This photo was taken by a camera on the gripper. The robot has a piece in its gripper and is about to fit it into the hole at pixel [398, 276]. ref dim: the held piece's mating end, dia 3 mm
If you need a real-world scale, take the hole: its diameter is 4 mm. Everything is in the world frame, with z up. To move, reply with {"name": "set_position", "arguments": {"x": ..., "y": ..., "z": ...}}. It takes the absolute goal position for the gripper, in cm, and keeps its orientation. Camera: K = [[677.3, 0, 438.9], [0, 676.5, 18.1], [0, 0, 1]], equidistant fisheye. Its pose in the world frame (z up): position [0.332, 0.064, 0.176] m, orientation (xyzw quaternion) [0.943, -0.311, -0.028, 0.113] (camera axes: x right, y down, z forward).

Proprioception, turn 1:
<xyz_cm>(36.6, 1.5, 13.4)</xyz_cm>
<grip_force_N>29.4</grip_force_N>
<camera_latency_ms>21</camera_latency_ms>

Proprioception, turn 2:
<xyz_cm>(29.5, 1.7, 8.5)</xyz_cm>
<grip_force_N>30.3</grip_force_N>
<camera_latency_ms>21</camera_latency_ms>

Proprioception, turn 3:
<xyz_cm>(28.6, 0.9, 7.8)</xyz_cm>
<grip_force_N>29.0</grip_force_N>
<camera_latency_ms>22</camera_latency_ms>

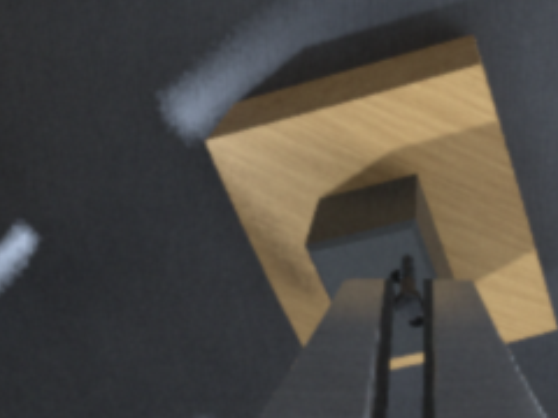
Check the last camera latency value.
22 ms
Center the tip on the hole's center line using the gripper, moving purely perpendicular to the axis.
{"name": "set_position", "arguments": {"x": 27.8, "y": 0.2, "z": 7.8}}
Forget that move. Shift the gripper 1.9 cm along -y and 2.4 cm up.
{"name": "set_position", "arguments": {"x": 28.6, "y": -1.0, "z": 10.2}}
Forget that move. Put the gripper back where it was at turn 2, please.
{"name": "set_position", "arguments": {"x": 29.5, "y": 1.7, "z": 8.5}}
